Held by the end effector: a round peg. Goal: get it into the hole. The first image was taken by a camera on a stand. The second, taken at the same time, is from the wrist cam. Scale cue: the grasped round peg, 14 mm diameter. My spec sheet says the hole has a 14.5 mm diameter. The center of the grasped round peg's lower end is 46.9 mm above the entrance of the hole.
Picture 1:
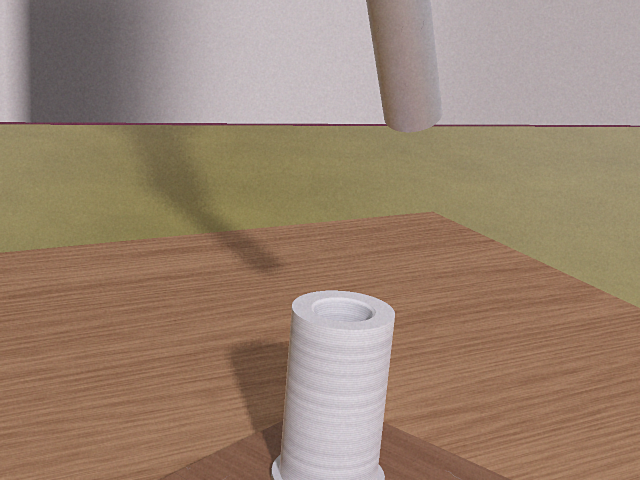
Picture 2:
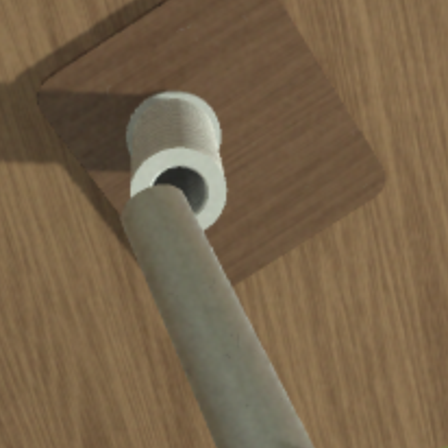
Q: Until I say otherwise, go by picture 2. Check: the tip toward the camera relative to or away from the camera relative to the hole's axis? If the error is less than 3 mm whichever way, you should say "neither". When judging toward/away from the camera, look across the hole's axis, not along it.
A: toward
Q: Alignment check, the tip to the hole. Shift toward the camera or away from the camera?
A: away
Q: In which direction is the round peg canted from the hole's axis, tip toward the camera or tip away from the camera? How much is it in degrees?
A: toward, 22°
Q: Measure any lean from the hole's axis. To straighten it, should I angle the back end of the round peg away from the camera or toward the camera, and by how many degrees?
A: Toward the camera, 22 degrees
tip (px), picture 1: (413, 115)
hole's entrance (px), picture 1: (343, 309)
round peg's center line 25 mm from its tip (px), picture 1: (401, 22)
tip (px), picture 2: (154, 210)
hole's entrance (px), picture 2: (178, 193)
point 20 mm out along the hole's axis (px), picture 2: (181, 225)
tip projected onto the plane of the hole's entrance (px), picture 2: (152, 137)
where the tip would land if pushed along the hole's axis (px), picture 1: (393, 297)
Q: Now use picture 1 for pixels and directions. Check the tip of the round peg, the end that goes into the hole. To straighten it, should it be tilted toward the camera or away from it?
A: Toward the camera
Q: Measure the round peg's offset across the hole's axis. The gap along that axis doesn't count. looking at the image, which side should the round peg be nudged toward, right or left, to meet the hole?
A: left
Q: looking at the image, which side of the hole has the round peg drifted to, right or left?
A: right
